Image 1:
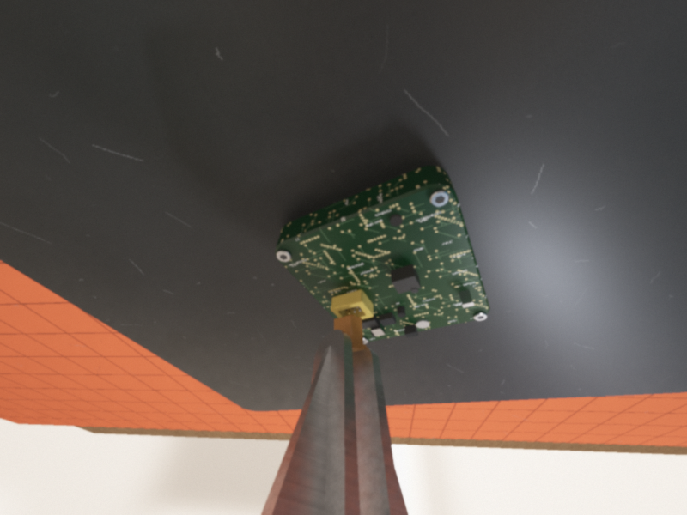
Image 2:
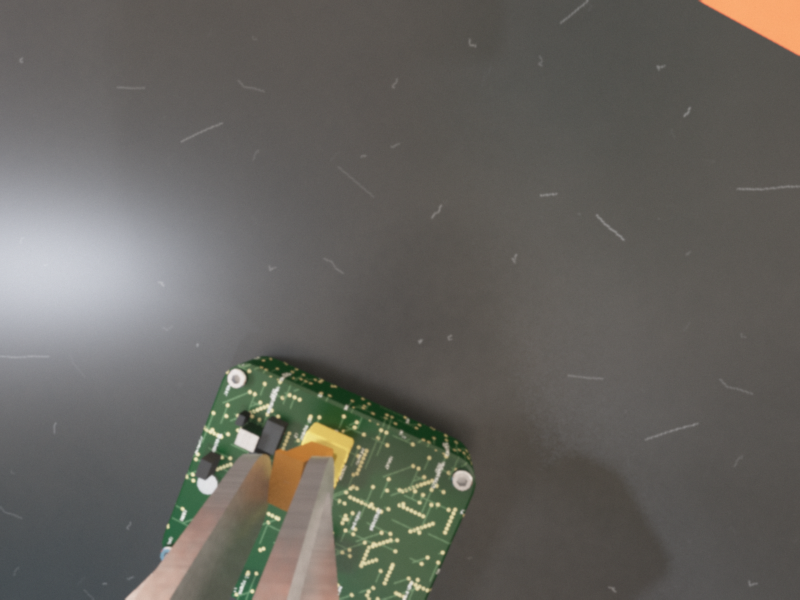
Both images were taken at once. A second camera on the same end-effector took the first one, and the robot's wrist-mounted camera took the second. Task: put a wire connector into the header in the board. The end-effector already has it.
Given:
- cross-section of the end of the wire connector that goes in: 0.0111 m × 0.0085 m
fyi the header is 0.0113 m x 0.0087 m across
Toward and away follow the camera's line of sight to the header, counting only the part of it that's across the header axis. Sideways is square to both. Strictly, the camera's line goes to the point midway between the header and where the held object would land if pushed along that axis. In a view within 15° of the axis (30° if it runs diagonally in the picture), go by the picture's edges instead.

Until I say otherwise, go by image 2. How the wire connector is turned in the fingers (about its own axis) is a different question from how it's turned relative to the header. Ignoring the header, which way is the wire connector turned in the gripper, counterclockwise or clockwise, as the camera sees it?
It's turned clockwise in the gripper.
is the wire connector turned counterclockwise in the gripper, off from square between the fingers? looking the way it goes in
no
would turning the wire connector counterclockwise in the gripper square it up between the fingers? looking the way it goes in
yes
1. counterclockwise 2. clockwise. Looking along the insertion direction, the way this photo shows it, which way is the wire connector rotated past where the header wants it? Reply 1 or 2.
1
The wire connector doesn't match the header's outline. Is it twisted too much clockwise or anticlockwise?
anticlockwise
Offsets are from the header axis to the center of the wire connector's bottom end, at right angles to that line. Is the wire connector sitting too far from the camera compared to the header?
No
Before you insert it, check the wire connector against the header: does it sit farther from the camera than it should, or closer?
Closer
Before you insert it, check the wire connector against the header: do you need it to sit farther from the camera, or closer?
Farther
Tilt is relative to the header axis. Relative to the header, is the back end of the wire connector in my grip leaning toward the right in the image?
No
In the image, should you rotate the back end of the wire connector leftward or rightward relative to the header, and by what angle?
Rightward, 18.9°
